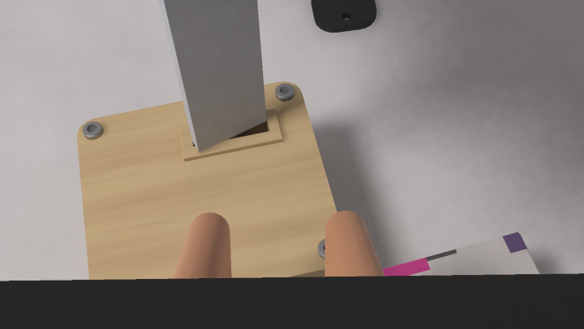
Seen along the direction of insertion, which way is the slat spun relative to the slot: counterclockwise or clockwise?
It's spun counterclockwise.
